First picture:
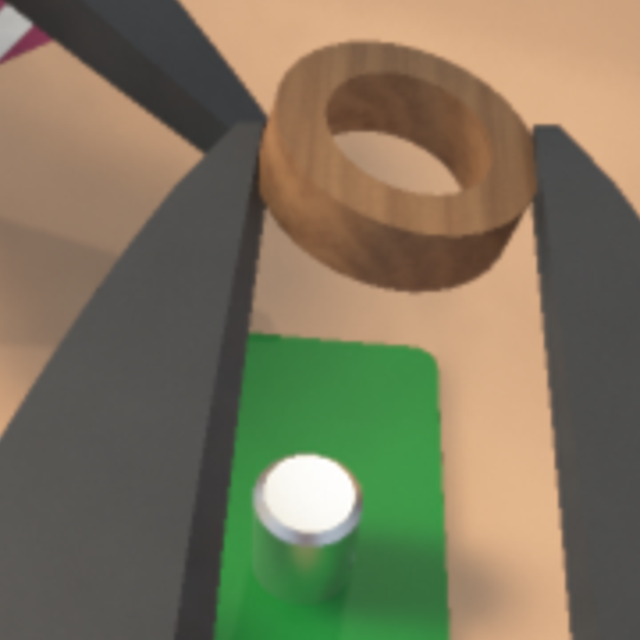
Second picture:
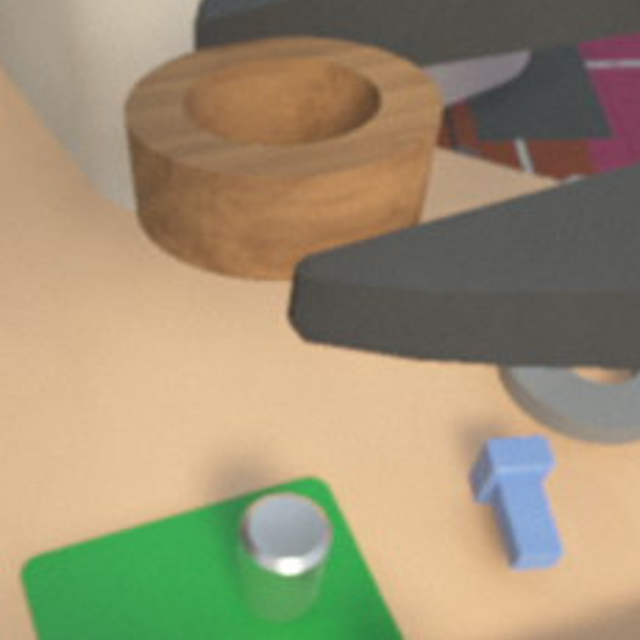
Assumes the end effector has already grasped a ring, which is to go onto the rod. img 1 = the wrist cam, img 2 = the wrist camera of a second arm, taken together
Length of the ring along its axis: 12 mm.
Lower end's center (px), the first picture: x=386, y=189
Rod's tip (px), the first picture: x=309, y=493
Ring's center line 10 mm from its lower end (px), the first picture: x=406, y=139
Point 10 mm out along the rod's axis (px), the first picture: x=312, y=465
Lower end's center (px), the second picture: x=278, y=201
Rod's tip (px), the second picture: x=285, y=527
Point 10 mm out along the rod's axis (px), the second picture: x=289, y=502
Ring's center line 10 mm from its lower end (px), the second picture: x=280, y=116
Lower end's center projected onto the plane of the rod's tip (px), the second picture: x=253, y=513
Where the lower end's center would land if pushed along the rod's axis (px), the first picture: x=340, y=471
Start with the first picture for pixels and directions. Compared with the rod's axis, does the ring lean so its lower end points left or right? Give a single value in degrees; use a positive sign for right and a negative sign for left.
-10
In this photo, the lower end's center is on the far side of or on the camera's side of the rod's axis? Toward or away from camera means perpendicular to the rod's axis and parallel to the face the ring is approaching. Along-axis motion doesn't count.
Far side
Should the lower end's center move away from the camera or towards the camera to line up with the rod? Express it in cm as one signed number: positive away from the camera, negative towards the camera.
-0.60
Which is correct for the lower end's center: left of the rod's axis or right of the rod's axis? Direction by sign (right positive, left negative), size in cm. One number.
0.54
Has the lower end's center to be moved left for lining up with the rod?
Yes
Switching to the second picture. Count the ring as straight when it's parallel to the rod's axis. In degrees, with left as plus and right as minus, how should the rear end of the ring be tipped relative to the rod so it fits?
-3°
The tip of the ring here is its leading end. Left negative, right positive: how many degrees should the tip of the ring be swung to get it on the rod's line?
-3°
